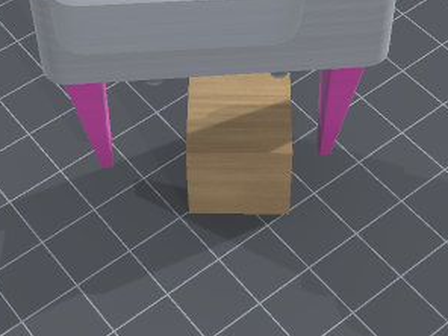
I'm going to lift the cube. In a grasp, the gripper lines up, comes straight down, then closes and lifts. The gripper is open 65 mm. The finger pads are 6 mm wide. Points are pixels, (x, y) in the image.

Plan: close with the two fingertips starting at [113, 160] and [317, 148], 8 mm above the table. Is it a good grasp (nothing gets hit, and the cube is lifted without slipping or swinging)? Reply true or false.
true
